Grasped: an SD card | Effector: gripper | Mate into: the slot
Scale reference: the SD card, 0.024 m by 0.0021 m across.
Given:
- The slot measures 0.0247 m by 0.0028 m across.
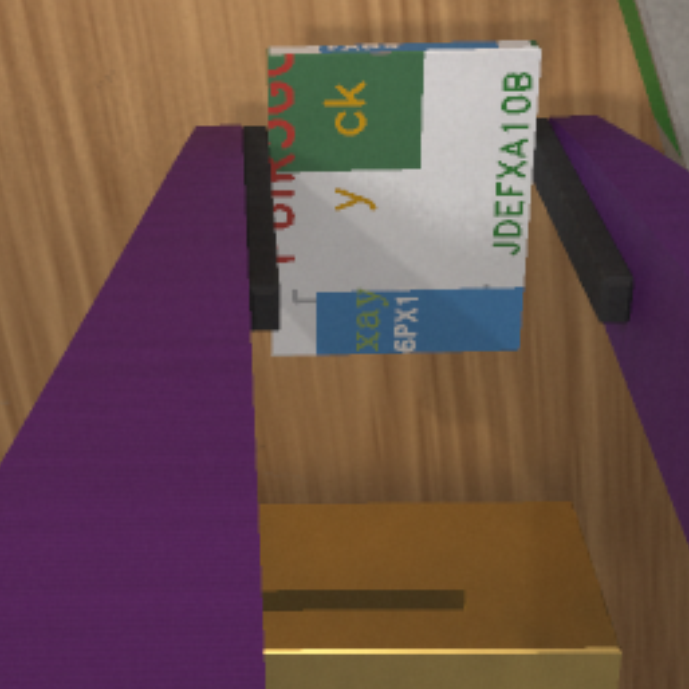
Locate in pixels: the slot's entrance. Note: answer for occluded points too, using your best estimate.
(350, 600)
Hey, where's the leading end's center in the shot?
(394, 348)
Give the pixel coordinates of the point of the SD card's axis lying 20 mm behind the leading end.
(399, 167)
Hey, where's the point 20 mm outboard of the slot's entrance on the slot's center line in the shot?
(352, 450)
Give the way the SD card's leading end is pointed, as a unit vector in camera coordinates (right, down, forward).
[0.03, 0.92, 0.40]
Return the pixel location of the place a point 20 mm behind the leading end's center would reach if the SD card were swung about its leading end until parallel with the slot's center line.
(399, 168)
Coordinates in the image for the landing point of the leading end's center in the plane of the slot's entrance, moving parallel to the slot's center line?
(387, 582)
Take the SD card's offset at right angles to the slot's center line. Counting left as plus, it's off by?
-3.8 mm
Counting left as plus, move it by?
3.8 mm
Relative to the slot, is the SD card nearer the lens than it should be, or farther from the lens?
Farther
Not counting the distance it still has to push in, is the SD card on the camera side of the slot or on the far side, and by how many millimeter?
On the far side, 2.9 mm.
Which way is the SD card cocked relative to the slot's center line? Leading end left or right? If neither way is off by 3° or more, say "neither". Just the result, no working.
neither
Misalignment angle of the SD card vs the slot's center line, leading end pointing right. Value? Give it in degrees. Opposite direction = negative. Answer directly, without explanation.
0
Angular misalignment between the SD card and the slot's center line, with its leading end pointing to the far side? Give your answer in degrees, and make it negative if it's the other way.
0
